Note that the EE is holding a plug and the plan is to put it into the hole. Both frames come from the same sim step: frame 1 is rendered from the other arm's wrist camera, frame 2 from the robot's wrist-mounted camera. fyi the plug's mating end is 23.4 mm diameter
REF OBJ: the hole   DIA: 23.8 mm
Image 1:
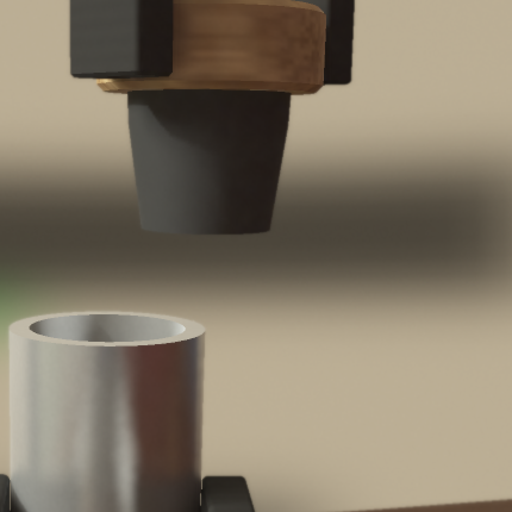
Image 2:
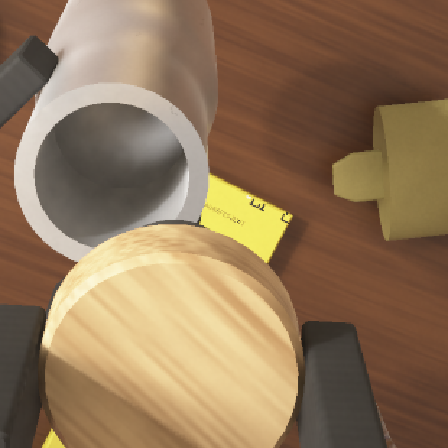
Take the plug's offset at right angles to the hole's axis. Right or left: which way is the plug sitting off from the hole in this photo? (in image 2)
right
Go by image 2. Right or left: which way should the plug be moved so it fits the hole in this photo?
left
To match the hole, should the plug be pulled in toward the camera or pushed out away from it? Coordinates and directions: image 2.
Pulled in
